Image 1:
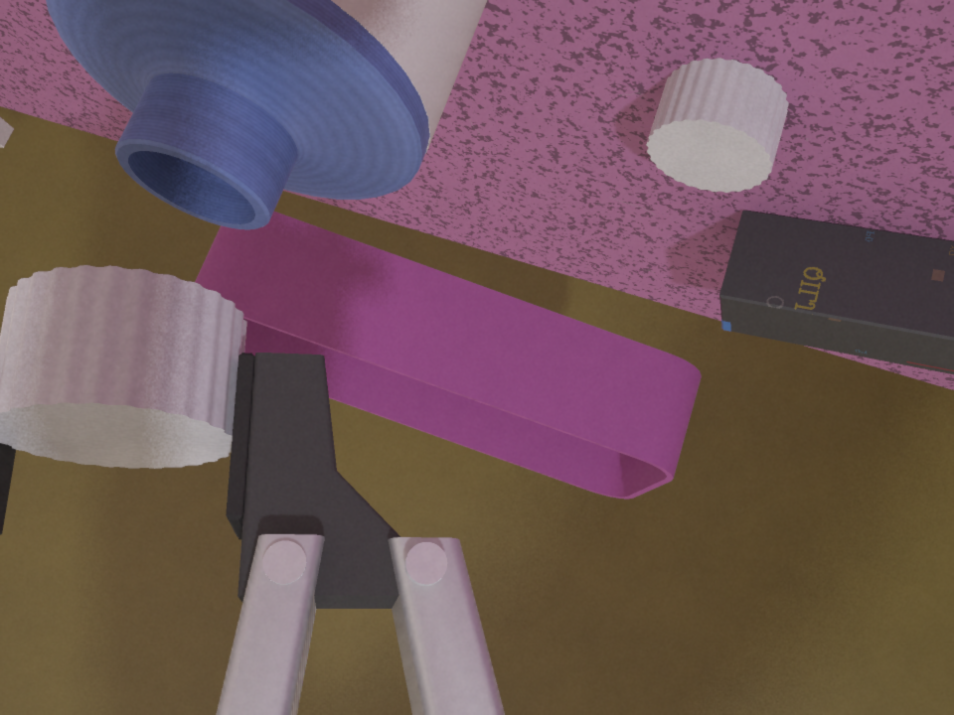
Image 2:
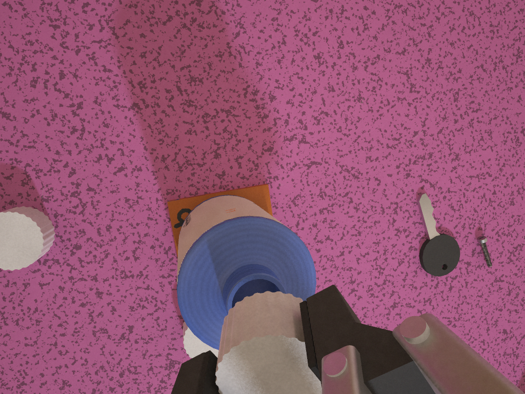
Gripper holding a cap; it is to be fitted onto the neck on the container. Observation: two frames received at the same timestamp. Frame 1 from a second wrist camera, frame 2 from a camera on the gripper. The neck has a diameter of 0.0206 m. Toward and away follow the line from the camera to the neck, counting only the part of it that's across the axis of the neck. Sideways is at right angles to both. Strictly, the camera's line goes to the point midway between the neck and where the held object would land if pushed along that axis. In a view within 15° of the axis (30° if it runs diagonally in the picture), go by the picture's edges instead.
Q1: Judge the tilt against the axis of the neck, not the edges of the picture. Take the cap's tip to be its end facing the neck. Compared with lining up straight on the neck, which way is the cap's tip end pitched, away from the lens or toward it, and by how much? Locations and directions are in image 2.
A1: Toward the lens, 10°

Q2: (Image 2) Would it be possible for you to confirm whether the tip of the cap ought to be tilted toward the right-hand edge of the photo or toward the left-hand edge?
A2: It ought to be tilted toward the left-hand edge.

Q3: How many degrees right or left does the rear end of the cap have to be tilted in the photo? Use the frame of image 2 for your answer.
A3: 17° right.
